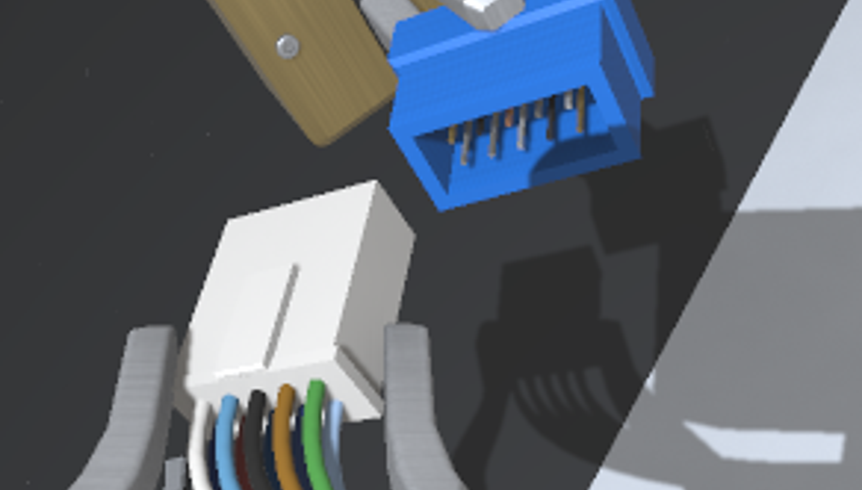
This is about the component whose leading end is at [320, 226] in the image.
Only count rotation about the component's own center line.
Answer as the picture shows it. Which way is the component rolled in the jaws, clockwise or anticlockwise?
anticlockwise
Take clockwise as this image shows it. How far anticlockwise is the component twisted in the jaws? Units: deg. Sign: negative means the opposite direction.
29
